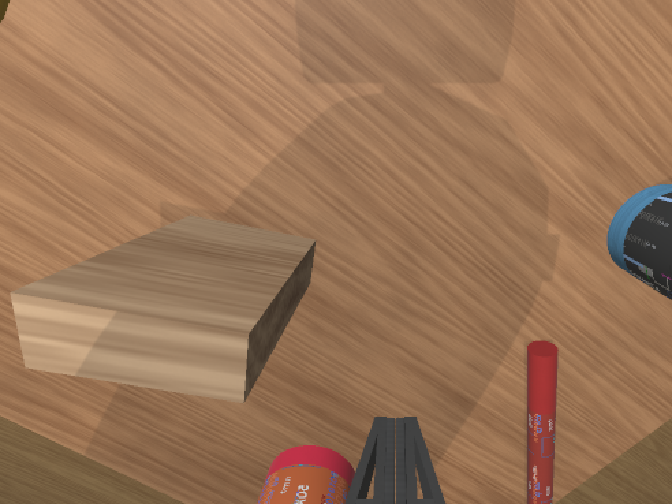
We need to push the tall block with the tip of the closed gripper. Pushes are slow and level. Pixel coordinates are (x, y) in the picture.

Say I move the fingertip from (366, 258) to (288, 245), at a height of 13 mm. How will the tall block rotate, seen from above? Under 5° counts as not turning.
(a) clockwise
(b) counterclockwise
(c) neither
b
